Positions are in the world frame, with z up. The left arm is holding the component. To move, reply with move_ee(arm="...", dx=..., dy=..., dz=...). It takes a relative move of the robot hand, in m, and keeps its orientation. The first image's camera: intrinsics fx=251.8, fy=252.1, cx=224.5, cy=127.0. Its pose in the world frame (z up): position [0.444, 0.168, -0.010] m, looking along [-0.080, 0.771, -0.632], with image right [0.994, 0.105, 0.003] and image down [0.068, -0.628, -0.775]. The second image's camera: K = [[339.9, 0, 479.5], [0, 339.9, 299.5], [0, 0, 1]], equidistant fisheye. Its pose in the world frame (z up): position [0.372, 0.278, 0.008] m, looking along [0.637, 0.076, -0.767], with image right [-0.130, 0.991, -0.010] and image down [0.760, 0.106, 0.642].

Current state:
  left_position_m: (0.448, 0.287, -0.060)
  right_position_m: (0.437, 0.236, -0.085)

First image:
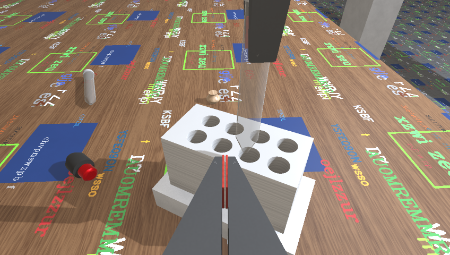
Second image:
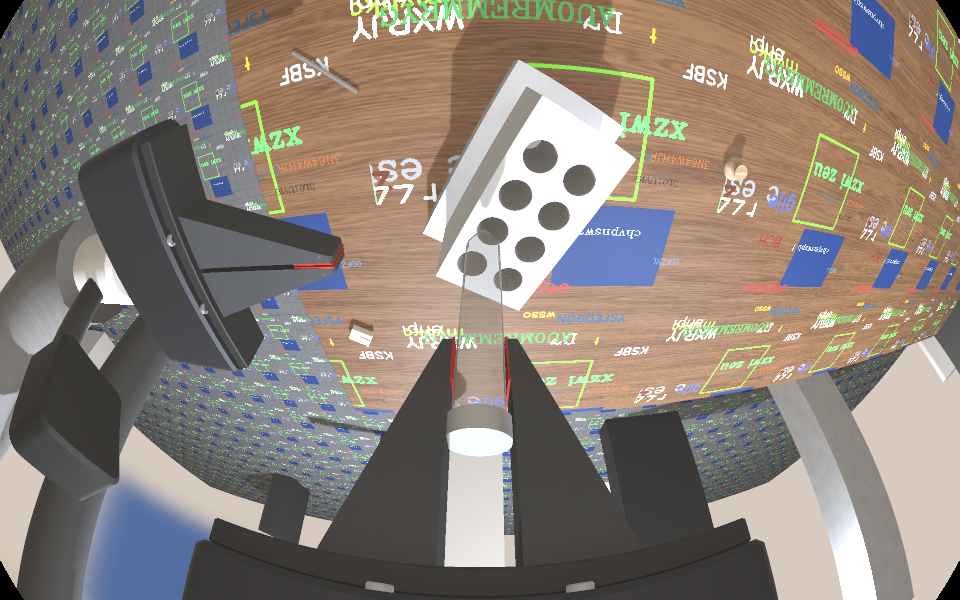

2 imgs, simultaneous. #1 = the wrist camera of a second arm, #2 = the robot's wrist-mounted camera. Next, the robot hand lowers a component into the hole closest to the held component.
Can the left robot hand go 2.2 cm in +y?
move_ee(arm="left", dx=0.000, dy=0.022, dz=0.000)
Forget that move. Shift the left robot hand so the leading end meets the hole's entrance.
move_ee(arm="left", dx=0.003, dy=0.005, dz=-0.008)
